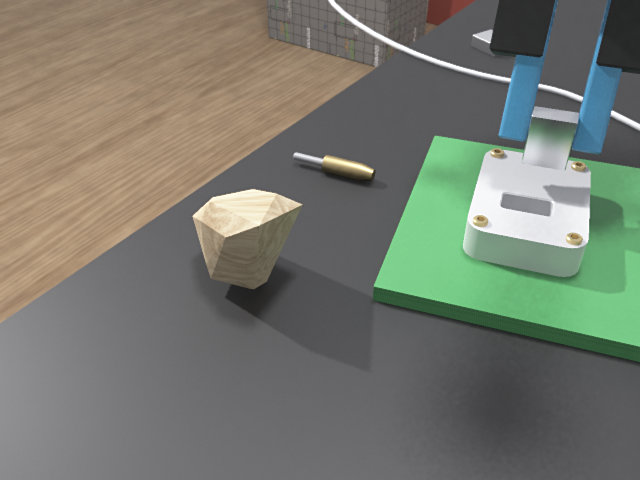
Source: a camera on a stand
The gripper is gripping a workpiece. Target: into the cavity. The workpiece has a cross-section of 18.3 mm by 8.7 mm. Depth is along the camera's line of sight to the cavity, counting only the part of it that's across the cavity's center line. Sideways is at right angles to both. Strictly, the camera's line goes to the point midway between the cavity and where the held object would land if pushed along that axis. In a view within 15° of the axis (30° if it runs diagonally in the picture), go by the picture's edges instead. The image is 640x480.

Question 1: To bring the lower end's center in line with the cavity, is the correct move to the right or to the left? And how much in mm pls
2.6 mm left

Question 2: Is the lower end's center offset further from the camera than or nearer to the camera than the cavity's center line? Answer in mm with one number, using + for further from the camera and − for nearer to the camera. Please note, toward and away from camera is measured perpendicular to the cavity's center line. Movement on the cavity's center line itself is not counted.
16.8

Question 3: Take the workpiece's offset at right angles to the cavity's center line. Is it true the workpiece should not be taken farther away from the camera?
Yes

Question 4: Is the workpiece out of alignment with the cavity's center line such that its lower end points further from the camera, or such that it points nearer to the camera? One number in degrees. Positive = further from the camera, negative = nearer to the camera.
2

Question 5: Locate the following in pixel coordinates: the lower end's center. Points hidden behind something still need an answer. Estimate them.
(543, 162)

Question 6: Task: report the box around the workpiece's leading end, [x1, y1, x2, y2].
[520, 153, 566, 171]

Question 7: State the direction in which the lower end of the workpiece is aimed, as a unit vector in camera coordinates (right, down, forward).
[0.02, 0.76, 0.65]

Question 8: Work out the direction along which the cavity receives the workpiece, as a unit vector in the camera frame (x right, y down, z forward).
[0.01, 0.78, 0.63]

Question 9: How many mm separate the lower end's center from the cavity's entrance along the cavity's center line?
11.5 mm

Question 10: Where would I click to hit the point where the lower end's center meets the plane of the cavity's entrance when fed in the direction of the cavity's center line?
(538, 184)
